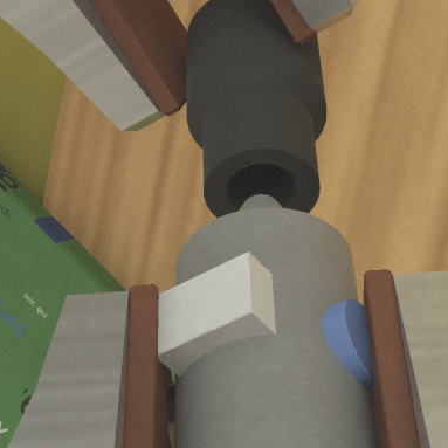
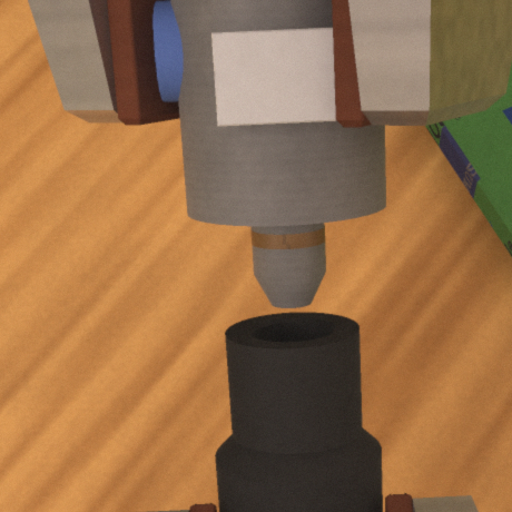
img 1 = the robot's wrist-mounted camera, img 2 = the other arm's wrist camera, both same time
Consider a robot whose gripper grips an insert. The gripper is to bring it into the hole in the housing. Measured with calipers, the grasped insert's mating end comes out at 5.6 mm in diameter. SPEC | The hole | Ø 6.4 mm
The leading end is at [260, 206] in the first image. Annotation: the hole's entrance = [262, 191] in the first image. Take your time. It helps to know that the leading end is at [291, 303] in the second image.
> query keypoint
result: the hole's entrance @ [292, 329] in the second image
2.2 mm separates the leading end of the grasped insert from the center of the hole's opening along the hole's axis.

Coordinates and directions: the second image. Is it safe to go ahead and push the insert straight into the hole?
Yes. It's lined up and straight, so push it straight in.
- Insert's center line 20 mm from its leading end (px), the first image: [272, 393]
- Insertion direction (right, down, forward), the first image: [-0.07, -0.71, 0.70]
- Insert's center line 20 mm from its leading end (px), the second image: [278, 30]
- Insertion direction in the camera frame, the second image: [0.04, 0.94, 0.33]
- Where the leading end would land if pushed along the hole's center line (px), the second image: [292, 330]
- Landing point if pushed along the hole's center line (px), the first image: [259, 189]
